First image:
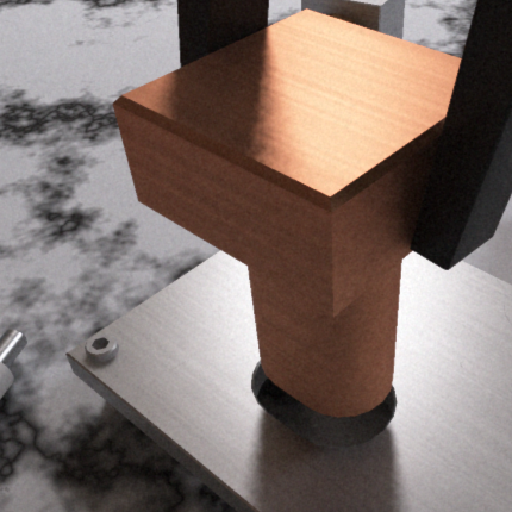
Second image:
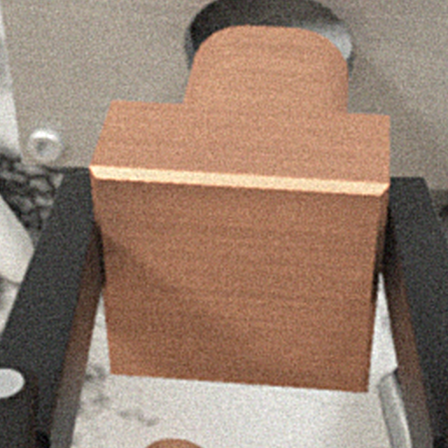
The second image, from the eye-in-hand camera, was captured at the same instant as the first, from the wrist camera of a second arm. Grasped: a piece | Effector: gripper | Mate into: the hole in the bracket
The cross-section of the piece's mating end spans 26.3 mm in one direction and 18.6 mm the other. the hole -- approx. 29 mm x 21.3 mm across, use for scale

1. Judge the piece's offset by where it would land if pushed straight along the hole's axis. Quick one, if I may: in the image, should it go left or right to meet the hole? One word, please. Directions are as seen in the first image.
left
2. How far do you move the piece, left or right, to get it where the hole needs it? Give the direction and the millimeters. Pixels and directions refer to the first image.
0.7 mm left
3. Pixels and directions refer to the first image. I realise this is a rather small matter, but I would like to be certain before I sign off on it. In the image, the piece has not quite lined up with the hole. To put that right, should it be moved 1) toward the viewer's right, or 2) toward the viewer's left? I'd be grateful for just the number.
2
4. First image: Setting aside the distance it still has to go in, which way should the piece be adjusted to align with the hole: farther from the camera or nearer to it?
Farther
